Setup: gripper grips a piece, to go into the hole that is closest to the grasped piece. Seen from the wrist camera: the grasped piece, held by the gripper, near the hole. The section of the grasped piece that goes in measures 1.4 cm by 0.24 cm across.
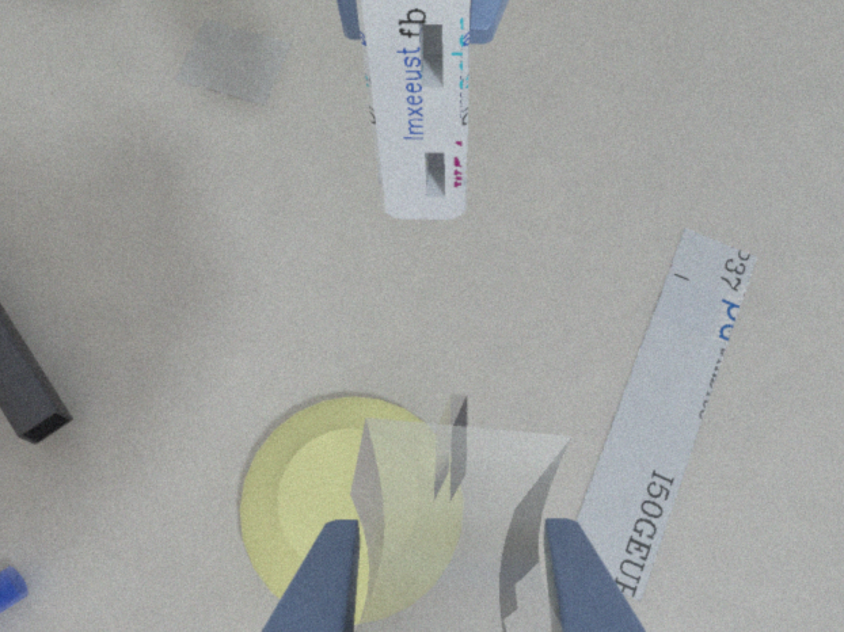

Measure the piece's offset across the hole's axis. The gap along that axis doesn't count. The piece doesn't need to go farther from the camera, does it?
No, it doesn't.
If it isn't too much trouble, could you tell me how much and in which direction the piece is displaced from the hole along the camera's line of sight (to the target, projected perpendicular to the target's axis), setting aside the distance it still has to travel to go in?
2.9 mm away from the camera
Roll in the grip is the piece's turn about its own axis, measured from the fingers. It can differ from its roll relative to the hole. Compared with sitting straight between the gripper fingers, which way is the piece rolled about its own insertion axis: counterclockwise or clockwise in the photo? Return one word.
clockwise
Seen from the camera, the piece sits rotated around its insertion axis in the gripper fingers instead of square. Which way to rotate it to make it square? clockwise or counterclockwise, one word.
counterclockwise
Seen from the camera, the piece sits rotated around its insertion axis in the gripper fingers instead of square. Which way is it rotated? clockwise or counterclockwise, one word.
clockwise
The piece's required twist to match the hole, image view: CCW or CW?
CCW
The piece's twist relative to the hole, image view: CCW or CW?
CW
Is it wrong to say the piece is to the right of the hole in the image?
No
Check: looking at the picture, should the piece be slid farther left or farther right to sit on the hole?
Farther left
